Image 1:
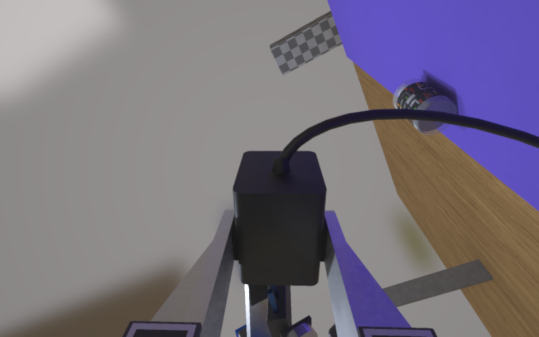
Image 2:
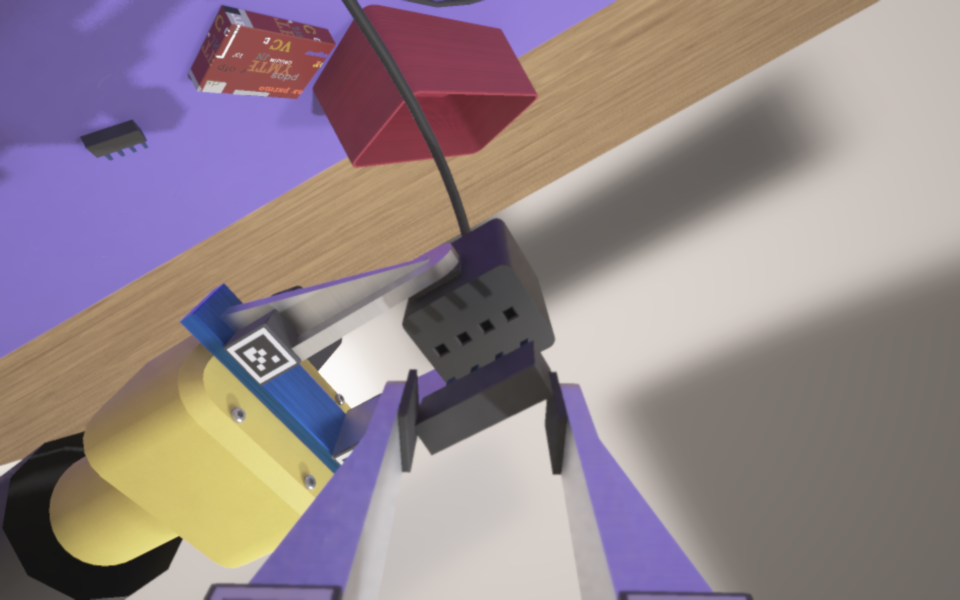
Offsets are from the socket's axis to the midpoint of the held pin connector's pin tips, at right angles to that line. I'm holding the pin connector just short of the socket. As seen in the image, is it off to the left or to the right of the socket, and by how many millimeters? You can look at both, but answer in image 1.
To the left, 4.6 mm
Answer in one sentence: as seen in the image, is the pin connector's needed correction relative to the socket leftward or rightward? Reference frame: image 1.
Its needed correction is rightward.
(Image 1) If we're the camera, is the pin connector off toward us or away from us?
away from us
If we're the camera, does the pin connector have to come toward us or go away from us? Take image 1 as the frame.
toward us
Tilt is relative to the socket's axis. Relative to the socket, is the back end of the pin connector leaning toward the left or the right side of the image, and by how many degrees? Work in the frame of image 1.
Toward the right side, 12.3 degrees
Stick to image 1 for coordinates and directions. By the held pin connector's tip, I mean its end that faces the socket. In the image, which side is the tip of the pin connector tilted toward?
Left
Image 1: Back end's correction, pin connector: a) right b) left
b
